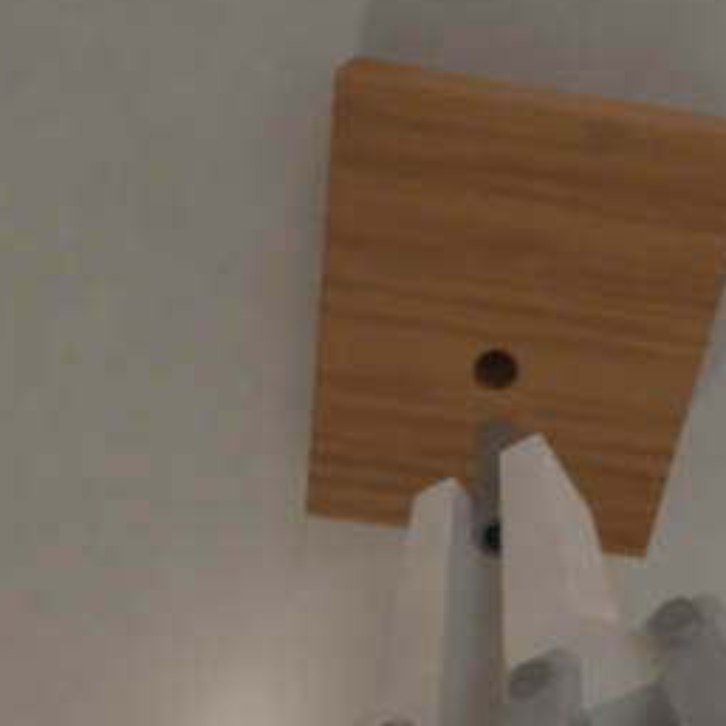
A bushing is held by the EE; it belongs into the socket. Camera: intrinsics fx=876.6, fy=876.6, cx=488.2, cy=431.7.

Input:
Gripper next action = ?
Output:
It's lined up and straight, so guide it straight in.
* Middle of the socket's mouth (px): x=496, y=372
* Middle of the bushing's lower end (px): x=497, y=436
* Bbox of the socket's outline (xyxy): [473, 352, 518, 392]
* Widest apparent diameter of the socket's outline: 44 px
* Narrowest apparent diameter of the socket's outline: 40 px
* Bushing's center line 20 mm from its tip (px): x=498, y=498
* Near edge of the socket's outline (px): x=495, y=352
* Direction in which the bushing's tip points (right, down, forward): [0.00, -0.48, 0.88]
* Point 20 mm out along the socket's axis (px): x=496, y=418
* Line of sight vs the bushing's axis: 29°
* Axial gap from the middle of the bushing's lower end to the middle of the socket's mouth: 26 mm
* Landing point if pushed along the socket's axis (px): x=496, y=374
